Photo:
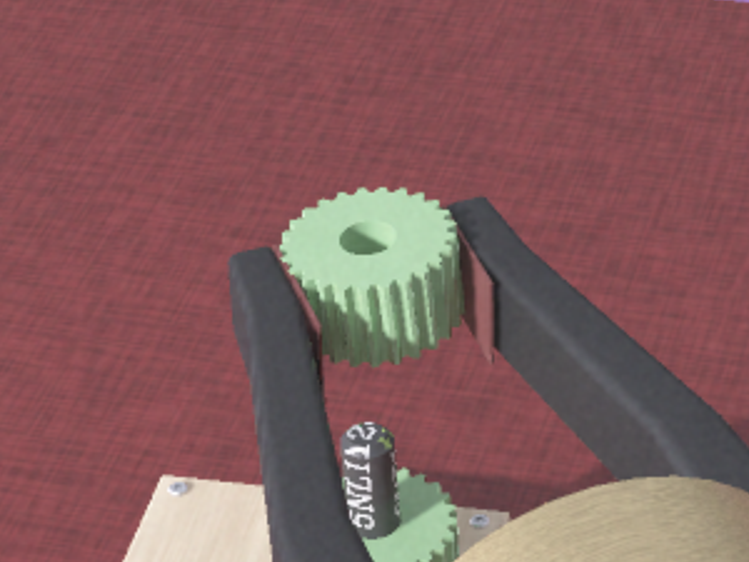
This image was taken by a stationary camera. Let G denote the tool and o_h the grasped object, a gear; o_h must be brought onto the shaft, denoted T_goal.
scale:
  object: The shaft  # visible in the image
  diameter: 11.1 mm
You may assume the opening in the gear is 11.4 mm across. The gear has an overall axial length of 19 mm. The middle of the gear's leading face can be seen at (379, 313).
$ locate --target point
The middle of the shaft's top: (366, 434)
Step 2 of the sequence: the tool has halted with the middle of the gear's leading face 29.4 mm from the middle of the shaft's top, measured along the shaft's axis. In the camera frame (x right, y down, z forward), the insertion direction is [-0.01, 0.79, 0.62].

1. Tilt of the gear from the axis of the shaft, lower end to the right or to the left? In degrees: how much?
3° right
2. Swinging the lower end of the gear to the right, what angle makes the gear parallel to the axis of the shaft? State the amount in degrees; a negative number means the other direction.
-3
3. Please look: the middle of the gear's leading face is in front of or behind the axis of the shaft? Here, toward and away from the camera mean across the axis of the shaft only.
behind
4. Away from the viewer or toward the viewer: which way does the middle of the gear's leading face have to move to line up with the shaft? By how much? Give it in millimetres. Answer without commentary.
2.3 mm toward
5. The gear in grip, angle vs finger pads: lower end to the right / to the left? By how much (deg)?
4° right
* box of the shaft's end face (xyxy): [348, 422, 385, 446]
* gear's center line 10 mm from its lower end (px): (373, 273)
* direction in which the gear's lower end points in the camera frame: [0.04, 0.79, 0.61]
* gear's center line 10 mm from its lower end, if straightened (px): (375, 274)
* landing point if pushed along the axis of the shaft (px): (388, 425)
